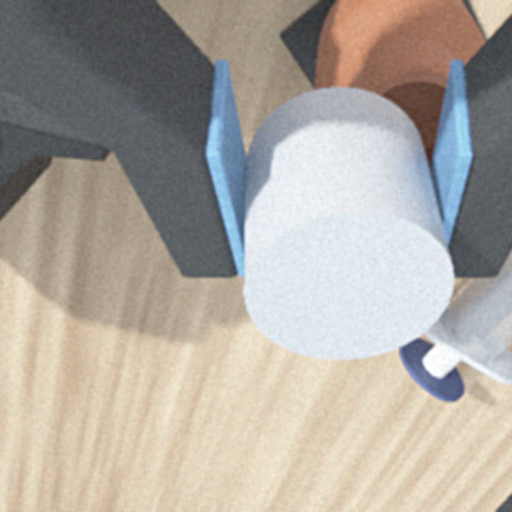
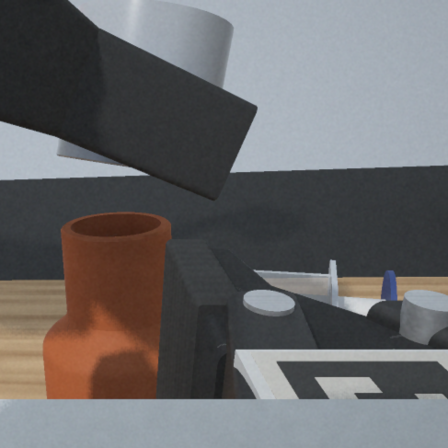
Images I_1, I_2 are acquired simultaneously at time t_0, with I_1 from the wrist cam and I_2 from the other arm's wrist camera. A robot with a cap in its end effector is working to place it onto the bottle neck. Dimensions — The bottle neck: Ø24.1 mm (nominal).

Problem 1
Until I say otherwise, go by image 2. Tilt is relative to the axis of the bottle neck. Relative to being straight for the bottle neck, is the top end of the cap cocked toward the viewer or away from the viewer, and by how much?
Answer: Away from the viewer, 8°
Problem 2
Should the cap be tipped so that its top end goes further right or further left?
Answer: left
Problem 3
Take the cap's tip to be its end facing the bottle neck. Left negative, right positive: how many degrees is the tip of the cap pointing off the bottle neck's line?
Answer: -12°
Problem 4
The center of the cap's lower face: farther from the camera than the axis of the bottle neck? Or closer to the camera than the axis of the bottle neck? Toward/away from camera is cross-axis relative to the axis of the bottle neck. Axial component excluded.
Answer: Closer
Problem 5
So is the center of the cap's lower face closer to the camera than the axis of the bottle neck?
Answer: Yes
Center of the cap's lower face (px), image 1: (335, 172)
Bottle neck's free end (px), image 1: (414, 141)
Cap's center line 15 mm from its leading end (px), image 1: (342, 237)
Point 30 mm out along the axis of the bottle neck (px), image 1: (432, 221)
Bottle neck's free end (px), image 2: (115, 224)
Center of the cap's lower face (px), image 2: (130, 166)
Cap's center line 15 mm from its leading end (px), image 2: (143, 86)
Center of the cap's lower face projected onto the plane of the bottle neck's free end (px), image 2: (133, 240)
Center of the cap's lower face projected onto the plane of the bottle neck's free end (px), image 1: (335, 138)
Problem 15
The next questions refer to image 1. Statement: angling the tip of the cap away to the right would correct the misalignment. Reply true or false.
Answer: true
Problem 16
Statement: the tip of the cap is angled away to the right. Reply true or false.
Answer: false
